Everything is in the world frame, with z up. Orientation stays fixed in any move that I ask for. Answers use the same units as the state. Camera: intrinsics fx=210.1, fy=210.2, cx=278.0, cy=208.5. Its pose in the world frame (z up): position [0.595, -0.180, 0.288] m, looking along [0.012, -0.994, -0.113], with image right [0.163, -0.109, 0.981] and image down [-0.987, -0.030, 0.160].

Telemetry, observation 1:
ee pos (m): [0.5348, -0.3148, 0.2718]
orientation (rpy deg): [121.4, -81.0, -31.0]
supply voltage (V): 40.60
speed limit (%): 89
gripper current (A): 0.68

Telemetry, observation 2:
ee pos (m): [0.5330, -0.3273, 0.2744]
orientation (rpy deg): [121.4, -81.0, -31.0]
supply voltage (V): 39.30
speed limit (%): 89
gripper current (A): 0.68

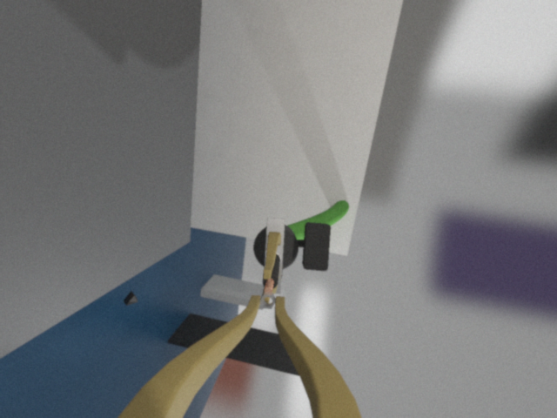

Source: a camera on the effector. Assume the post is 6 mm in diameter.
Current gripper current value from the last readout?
0.68 A

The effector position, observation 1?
[0.5348, -0.3148, 0.2718]
